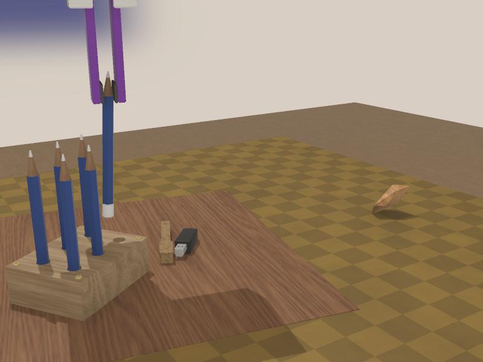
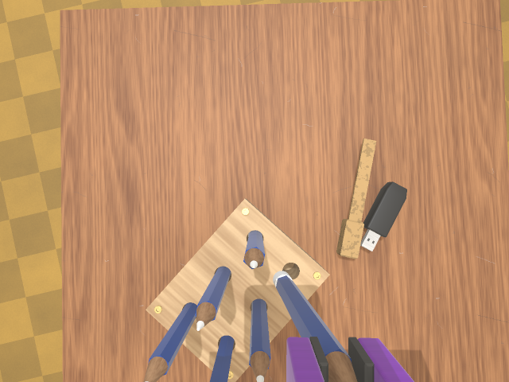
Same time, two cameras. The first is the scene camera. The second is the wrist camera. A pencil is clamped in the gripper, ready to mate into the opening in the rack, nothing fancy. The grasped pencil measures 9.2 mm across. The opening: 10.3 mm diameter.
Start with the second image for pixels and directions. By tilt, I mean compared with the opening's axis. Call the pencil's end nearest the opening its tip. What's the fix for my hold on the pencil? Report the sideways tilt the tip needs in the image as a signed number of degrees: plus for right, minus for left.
4°

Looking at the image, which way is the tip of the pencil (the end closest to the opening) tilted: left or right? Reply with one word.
left

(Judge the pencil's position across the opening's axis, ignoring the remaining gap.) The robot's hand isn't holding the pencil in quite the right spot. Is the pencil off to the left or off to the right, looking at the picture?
It's off to the left.
